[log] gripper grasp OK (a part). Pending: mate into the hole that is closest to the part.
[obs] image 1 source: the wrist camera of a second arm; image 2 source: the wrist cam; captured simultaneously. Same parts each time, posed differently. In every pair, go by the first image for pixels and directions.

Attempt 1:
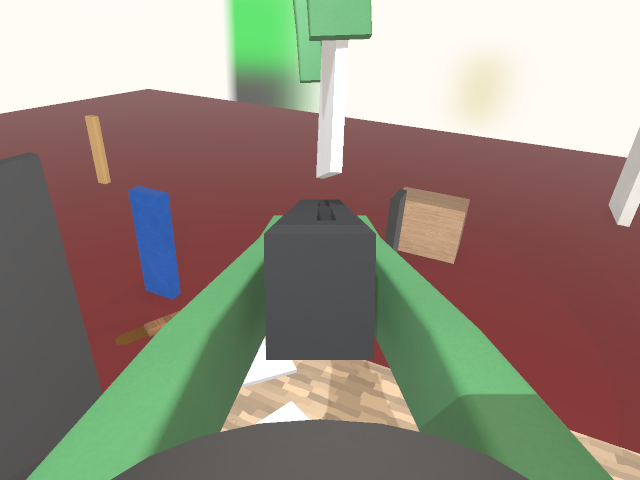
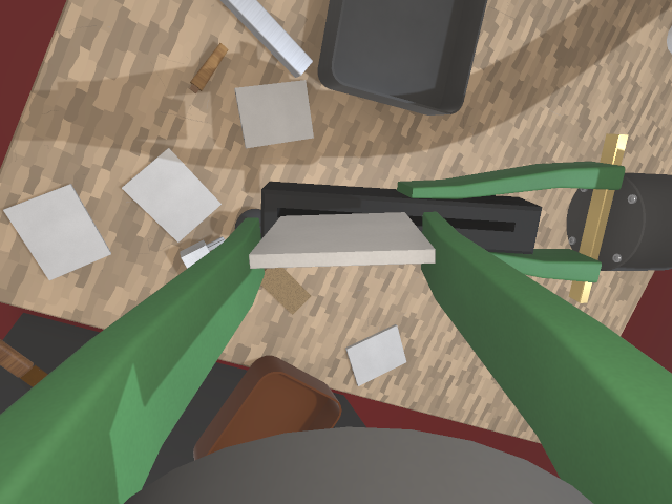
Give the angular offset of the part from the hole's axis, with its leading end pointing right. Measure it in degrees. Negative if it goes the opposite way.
-2
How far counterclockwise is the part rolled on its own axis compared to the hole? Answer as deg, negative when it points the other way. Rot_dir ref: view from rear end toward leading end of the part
6
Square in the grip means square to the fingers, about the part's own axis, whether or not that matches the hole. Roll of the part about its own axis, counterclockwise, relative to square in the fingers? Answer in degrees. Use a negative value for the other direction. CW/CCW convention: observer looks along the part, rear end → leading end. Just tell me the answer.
0
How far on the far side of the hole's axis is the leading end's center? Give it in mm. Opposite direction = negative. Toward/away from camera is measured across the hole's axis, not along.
-2.9
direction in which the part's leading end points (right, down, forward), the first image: [-0.04, 0.99, 0.10]

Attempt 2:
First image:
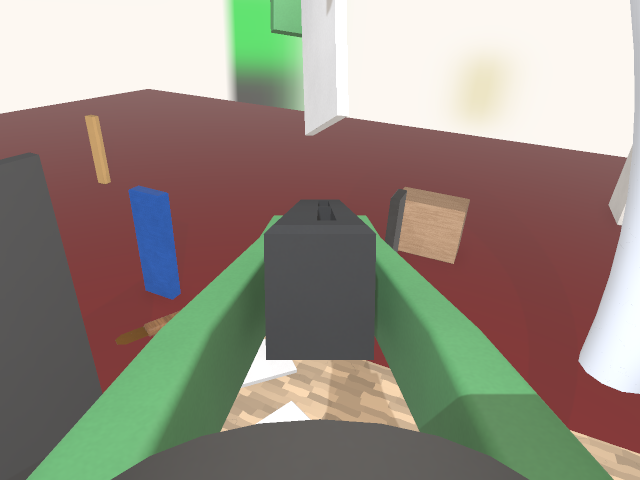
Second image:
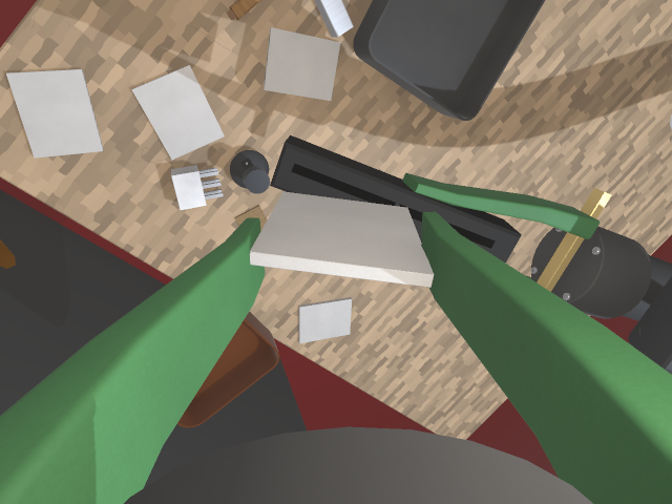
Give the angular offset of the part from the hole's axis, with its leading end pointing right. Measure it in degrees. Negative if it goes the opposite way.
2
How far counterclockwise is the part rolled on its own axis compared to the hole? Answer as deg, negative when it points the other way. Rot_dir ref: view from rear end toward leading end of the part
14
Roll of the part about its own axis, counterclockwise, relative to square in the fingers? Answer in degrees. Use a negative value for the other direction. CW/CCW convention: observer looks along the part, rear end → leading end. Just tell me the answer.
-9
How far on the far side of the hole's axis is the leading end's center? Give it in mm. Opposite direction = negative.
-0.1
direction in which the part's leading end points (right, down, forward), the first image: [0.03, 0.99, 0.12]

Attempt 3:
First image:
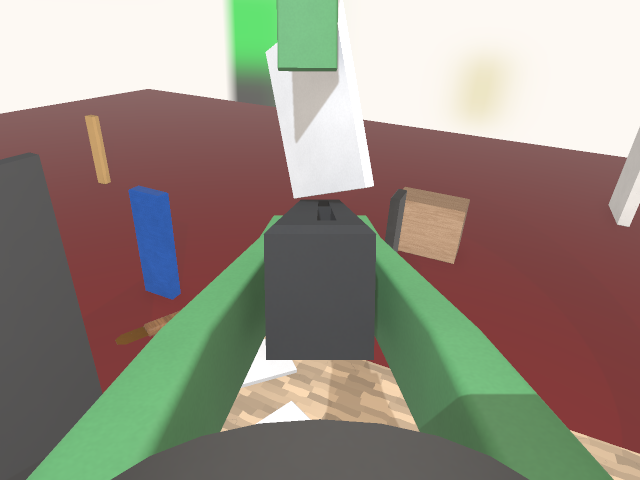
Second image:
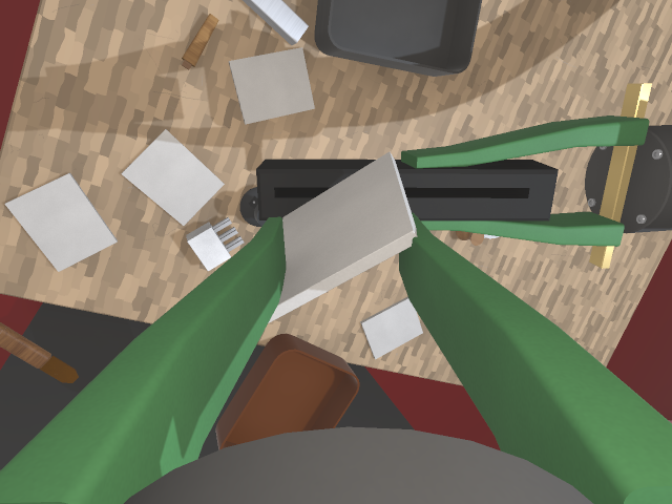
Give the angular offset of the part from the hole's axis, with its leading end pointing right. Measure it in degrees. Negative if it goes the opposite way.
11
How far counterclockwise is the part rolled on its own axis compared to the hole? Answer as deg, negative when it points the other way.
34
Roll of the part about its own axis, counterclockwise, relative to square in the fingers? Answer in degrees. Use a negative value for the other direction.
32
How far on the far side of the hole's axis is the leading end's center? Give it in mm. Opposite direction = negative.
0.0
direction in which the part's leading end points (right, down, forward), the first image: [0.18, 0.97, 0.13]

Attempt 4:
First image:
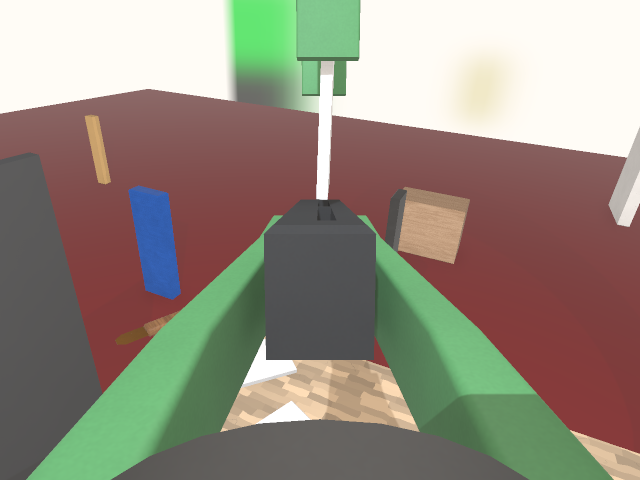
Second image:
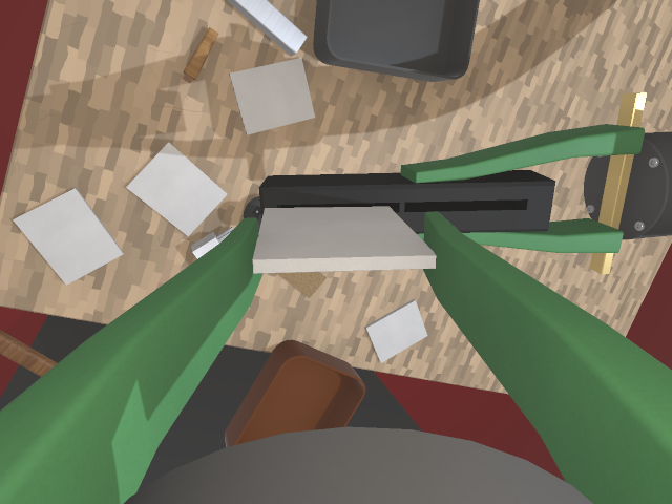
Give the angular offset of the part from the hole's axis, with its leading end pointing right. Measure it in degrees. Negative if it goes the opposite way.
-2
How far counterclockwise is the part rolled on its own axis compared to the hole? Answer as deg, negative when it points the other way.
-2
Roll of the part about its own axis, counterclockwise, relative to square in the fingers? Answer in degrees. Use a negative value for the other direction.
-3
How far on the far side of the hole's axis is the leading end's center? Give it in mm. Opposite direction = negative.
5.1
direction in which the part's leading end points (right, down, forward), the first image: [-0.04, 0.97, 0.24]
